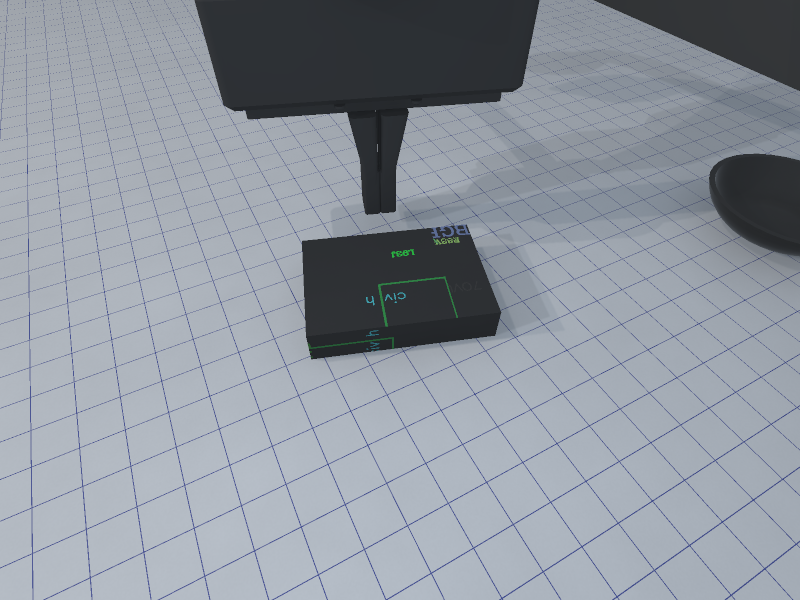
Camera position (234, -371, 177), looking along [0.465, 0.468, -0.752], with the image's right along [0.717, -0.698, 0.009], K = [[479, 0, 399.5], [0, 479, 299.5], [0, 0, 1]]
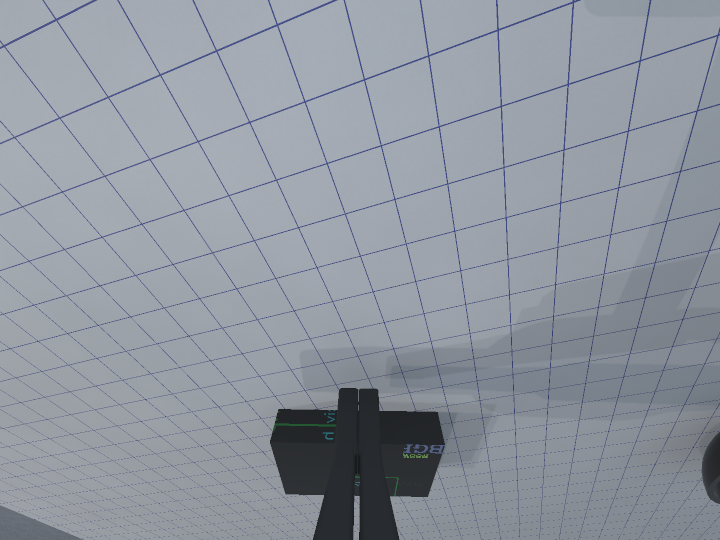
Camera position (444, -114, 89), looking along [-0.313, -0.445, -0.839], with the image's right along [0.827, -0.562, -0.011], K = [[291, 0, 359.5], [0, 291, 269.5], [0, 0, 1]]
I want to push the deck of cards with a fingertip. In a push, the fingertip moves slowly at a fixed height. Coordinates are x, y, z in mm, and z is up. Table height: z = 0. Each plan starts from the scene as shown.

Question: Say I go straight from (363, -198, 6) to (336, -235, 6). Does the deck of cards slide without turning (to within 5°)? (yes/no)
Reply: no

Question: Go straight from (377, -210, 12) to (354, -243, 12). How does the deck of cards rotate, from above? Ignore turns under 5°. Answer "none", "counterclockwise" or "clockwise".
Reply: none

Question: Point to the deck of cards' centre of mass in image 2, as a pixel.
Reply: (357, 455)

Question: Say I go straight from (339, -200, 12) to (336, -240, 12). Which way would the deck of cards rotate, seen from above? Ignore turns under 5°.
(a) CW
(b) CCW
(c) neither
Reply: b

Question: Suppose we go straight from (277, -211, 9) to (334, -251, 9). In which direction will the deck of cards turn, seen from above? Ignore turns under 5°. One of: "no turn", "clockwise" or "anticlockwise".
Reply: no turn

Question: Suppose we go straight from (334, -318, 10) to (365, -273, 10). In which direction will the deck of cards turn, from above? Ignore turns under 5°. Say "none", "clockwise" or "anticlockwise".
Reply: anticlockwise

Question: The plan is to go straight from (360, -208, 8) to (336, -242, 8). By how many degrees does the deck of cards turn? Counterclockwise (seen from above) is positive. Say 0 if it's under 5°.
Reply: 14

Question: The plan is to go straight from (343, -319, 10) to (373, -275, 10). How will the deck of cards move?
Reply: It slides, and turns counterclockwise by about 35° (seen from above).
